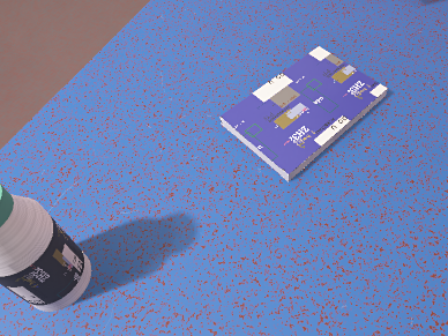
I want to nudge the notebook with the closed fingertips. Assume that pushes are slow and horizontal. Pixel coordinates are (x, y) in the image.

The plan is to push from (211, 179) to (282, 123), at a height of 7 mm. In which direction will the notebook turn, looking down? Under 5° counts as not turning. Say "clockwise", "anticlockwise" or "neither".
neither

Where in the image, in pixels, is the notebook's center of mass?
(305, 106)

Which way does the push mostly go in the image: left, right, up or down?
right
